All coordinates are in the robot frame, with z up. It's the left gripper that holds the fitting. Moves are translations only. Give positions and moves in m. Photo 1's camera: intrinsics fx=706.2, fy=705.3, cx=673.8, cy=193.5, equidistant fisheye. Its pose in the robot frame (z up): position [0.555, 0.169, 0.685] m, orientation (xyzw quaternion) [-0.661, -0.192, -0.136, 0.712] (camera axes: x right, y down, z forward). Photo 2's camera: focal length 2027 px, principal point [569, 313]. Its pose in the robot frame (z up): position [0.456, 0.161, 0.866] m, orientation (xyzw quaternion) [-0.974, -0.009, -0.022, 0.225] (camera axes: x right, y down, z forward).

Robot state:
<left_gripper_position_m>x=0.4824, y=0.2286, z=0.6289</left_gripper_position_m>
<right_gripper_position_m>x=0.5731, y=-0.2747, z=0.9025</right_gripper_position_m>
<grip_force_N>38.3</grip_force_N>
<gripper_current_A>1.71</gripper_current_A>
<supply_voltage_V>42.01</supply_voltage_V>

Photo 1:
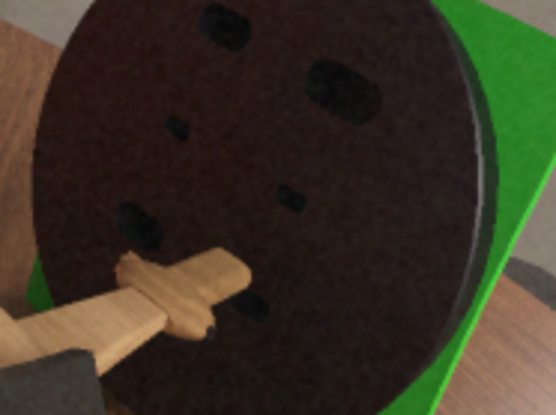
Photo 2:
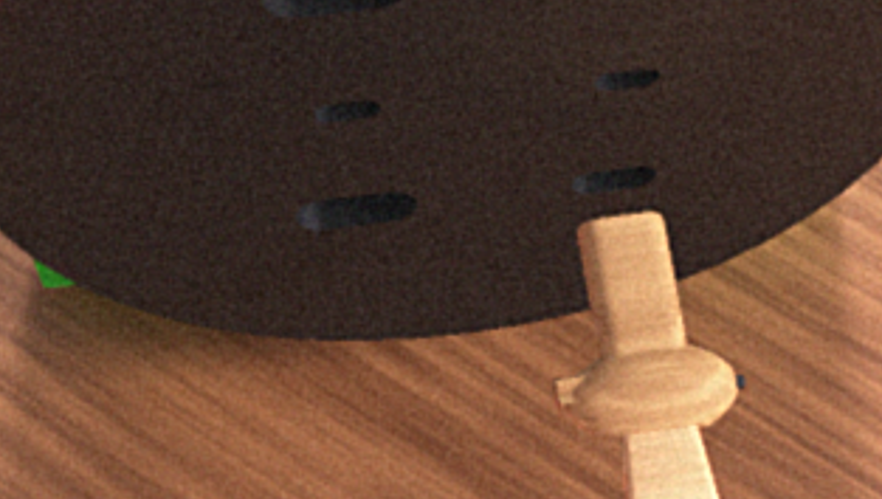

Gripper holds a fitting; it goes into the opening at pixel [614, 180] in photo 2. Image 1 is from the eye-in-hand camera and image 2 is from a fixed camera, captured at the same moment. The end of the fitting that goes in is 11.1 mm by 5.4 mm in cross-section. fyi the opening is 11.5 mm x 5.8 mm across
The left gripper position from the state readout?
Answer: x=0.4824, y=0.2286, z=0.6289

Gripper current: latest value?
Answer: 1.71 A

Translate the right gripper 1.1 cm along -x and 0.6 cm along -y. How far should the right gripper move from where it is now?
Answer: x=-0.0110, y=-0.0060, z=0.0000
